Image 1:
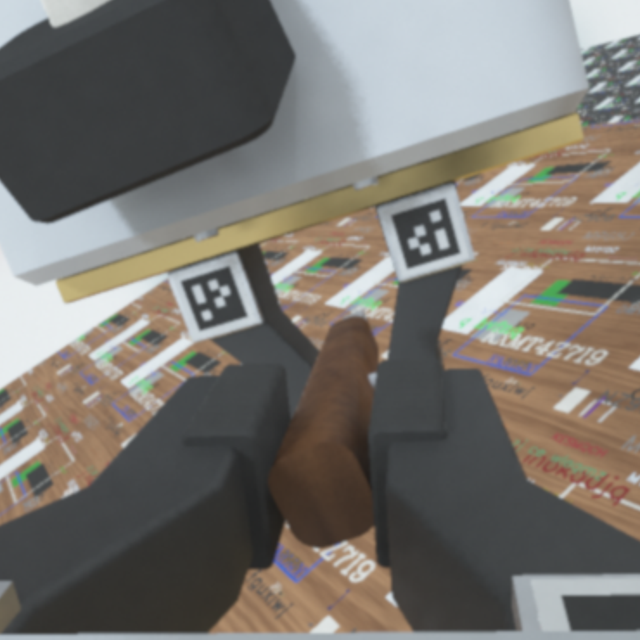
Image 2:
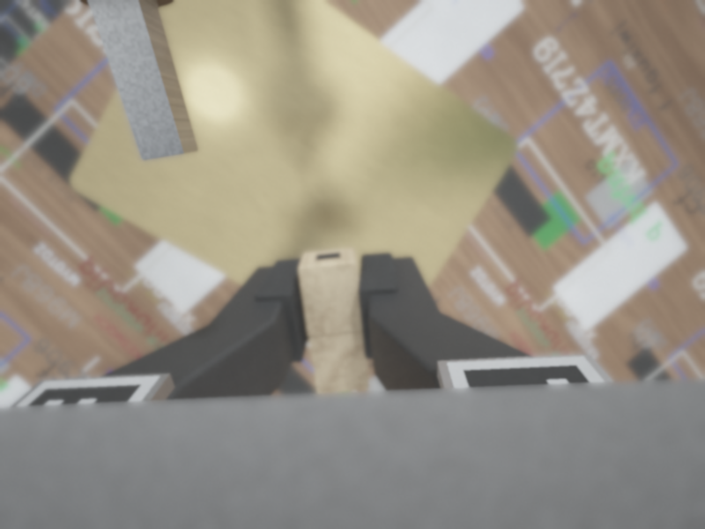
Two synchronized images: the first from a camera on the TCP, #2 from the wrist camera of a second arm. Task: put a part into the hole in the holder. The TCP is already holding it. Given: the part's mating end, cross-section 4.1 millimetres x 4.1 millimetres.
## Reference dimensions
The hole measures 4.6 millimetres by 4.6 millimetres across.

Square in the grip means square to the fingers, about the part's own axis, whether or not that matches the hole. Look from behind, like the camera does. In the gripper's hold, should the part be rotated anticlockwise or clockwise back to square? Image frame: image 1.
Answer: It should be rotated clockwise by 20 degrees.
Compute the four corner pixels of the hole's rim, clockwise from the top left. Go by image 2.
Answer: [317, 254], [339, 252], [339, 257], [316, 260]
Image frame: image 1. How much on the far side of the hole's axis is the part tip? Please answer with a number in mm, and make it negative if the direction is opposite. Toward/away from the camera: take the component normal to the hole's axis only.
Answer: -36
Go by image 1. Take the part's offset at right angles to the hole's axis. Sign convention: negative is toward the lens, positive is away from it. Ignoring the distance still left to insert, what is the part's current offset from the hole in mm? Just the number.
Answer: -36
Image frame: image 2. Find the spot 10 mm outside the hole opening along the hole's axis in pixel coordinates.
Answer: [322, 206]
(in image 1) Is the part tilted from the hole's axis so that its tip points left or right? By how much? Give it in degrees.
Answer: left, 1 degree
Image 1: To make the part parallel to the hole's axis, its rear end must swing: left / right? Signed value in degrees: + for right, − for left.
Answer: -1
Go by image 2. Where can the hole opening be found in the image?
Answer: [328, 256]
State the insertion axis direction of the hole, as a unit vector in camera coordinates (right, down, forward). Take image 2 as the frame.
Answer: [0.10, 0.95, 0.28]
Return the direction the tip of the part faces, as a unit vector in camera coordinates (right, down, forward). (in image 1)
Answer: [0.02, -0.32, 0.95]
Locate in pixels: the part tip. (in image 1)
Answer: [357, 322]
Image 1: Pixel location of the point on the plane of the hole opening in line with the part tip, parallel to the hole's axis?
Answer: [364, 290]
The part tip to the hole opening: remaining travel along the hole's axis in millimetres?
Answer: 21 mm
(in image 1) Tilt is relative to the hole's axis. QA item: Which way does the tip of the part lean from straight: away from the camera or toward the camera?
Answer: The tip leans 5° away from the camera.
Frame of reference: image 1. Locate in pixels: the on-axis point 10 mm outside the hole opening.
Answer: [373, 462]
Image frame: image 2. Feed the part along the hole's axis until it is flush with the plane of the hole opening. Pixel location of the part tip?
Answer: [214, 345]
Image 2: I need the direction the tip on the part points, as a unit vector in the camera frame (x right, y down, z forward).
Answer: [0.15, 0.93, 0.35]
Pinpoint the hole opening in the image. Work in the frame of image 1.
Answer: [375, 441]
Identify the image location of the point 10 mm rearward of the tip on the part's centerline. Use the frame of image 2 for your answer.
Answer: [136, 41]
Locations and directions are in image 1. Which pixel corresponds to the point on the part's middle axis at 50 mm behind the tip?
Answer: [337, 423]
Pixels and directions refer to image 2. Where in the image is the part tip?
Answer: [172, 156]
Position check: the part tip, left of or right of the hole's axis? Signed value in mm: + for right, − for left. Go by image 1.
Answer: -7
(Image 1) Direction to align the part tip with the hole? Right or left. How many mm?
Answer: right, 7 mm
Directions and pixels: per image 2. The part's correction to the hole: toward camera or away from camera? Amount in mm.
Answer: Away from camera, 32 mm.
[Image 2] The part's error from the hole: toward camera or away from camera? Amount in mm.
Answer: Toward camera, 32 mm.
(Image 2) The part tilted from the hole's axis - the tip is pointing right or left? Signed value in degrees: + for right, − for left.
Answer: 4
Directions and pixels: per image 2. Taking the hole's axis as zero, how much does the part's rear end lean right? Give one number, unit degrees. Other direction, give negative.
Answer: -4
